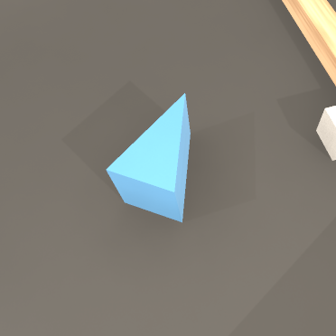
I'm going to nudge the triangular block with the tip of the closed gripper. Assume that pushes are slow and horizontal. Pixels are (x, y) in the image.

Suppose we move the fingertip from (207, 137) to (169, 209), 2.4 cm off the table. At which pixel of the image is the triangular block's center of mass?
(161, 167)

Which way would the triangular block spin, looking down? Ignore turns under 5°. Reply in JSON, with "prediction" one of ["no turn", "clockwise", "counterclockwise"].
{"prediction": "clockwise"}
